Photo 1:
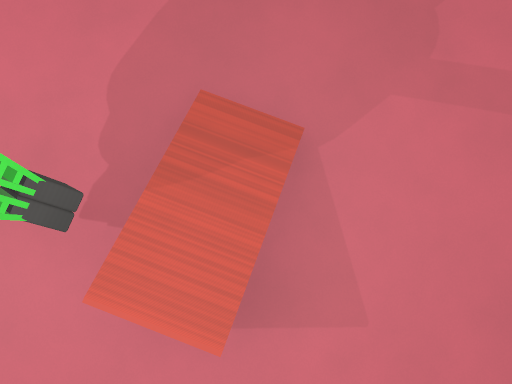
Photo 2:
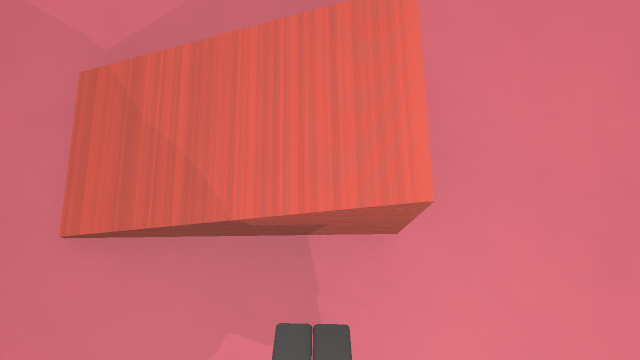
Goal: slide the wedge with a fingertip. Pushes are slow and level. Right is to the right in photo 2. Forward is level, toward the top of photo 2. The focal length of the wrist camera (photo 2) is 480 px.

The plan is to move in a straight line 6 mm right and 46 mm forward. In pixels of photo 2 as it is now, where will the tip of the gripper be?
(333, 186)

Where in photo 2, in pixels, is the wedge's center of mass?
(277, 134)

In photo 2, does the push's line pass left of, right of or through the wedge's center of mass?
Right of it

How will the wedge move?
It slides, and turns counterclockwise by about 15° (seen from above).
